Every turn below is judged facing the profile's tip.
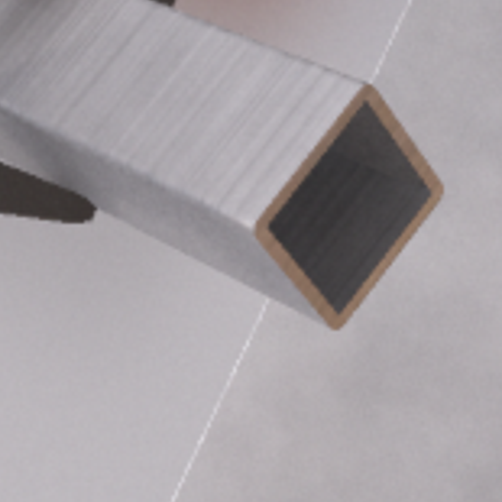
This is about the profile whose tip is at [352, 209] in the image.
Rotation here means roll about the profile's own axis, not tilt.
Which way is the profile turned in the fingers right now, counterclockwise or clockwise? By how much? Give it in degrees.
clockwise, 15.9 deg
